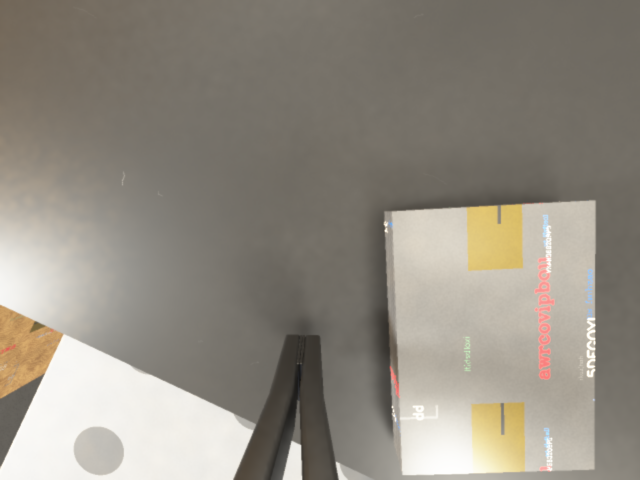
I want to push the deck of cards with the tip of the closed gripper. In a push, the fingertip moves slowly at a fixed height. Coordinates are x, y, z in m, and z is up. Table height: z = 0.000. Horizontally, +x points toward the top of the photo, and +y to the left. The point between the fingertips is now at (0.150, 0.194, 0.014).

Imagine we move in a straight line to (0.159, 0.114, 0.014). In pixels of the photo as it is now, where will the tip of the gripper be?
(519, 332)

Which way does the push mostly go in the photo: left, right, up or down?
right

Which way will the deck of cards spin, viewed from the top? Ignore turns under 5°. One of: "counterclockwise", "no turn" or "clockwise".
no turn
